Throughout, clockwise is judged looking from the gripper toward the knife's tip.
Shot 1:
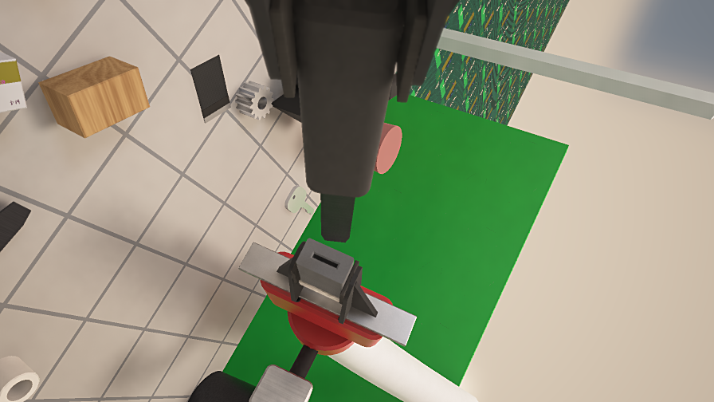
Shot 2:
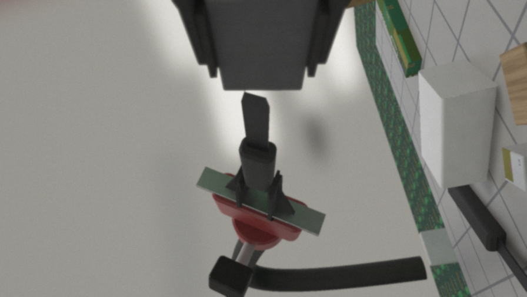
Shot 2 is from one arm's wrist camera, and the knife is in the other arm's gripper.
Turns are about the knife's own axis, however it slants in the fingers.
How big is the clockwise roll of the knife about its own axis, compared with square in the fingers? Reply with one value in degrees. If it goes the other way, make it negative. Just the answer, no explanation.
4

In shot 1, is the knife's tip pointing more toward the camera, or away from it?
away
